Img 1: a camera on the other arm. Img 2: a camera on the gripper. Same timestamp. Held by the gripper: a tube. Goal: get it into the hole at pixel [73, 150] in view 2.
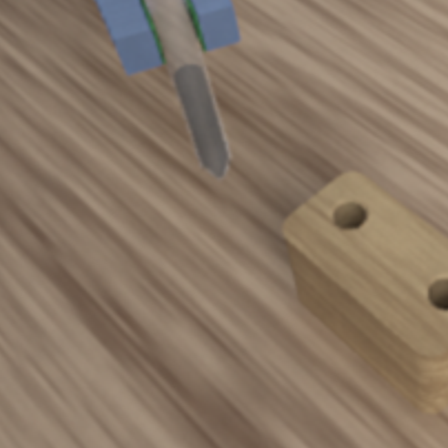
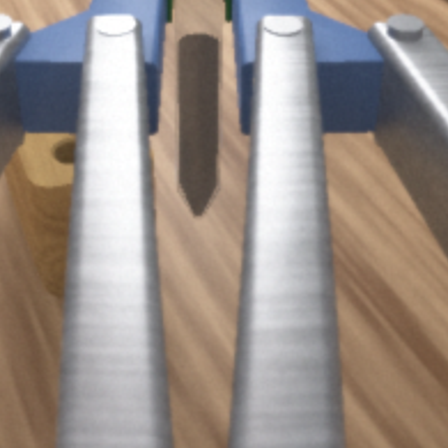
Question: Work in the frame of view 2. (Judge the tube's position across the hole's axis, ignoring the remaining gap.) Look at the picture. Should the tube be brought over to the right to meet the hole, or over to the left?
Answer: left

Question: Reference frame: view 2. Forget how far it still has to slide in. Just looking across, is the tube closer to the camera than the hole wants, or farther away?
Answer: closer

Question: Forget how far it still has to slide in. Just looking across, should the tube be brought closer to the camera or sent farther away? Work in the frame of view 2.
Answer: farther away
